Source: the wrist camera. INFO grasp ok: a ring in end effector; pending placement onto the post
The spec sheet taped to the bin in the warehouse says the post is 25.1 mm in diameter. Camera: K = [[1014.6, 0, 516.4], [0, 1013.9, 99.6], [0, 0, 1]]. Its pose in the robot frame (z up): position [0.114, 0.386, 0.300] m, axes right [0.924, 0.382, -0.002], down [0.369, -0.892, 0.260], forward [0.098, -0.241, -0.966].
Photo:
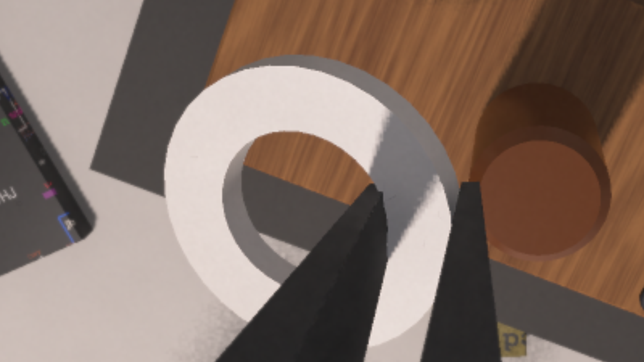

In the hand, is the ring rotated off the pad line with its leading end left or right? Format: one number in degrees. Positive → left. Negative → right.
-15

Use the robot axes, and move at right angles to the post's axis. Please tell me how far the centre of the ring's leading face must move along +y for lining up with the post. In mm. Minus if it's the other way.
3.9

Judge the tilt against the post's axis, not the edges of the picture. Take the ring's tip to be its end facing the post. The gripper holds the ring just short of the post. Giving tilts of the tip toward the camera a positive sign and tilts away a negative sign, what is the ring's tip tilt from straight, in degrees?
+8°

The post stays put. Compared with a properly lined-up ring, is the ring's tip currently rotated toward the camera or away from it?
The tip is rotated 8° toward the camera.

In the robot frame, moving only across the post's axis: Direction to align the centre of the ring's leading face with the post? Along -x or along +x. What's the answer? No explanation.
+x

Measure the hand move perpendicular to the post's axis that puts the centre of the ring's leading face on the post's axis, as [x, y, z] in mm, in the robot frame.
[33.7, 3.9, 0.0]

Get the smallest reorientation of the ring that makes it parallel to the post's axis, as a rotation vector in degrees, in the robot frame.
[-11, 12, 0]

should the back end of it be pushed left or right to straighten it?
right

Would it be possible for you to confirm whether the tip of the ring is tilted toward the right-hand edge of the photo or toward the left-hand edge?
It is tilted toward the right-hand edge.

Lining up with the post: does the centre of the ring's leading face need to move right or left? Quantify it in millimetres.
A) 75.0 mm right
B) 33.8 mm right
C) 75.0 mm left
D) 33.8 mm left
B

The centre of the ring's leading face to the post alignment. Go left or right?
right

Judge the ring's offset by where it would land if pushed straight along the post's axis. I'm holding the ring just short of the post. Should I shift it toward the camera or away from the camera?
I should shift it away from the camera.

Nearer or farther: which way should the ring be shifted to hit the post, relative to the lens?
Farther

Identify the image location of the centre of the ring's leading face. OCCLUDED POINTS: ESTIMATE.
[319, 199]

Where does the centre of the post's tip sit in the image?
[539, 198]

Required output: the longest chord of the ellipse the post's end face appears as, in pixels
122 px

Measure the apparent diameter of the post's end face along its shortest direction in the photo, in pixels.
114 px

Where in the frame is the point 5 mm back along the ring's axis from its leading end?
[304, 214]

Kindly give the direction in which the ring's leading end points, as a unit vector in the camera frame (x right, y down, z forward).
[0.27, -0.33, 0.90]

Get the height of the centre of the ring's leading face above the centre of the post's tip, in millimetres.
24.8 mm

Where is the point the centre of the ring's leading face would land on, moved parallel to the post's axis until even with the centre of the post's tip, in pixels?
[347, 147]
